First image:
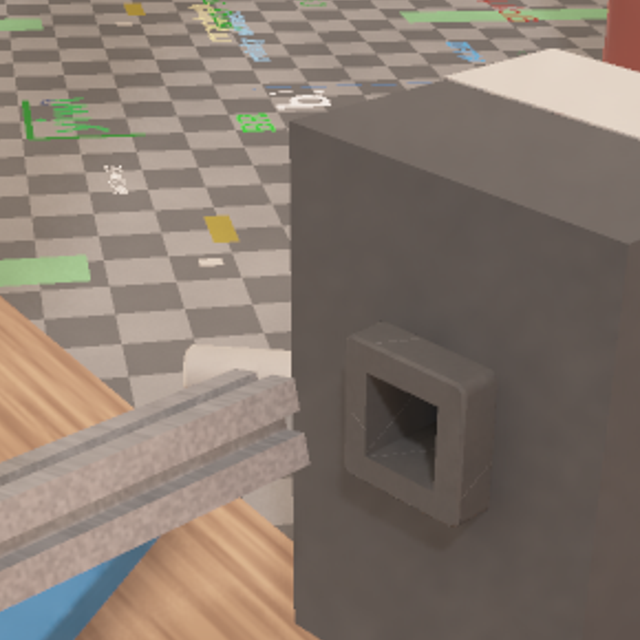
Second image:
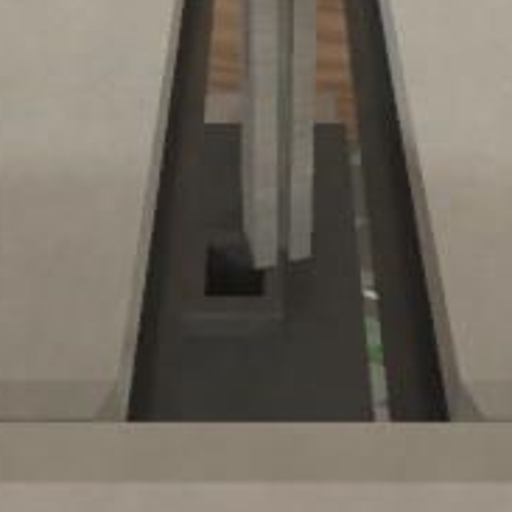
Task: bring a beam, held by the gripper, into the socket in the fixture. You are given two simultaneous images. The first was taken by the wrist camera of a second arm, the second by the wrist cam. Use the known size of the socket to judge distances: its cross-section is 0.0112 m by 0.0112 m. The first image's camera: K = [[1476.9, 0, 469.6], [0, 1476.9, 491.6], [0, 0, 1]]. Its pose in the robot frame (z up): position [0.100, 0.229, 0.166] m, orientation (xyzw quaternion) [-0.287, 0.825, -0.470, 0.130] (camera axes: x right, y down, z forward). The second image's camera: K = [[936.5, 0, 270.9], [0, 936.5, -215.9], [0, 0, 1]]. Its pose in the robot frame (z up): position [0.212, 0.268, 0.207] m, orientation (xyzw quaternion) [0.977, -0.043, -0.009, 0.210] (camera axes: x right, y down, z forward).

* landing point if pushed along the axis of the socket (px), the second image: (276, 287)

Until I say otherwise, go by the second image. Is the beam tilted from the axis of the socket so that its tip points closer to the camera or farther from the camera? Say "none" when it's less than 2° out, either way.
none
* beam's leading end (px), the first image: (272, 415)
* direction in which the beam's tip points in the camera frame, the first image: [0.66, -0.36, 0.66]
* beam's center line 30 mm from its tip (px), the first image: (42, 516)
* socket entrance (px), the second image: (235, 269)

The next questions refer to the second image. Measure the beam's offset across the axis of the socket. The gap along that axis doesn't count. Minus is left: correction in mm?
-8 mm

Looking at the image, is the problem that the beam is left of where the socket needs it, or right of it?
It's right of it.
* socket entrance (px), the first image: (400, 432)
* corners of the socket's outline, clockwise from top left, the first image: (366, 372), (437, 406), (433, 492), (364, 456)
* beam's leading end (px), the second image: (276, 239)
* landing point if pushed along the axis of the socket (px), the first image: (353, 380)
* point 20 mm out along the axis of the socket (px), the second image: (233, 192)
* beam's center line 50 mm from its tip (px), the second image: (276, 15)

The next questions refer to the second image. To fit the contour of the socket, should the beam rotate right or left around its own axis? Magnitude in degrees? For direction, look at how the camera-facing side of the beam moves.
left, 14°

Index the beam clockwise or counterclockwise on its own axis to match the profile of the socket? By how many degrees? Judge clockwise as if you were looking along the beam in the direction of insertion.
clockwise, 14°
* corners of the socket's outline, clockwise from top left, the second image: (207, 244), (264, 244), (264, 296), (203, 296)
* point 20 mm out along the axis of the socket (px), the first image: (269, 495)

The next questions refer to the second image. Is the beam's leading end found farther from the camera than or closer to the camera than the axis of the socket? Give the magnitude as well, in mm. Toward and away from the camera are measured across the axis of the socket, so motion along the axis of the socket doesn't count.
closer, 4 mm

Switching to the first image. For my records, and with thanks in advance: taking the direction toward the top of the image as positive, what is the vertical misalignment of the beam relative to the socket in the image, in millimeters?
+8 mm

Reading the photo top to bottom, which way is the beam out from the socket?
Toward the top
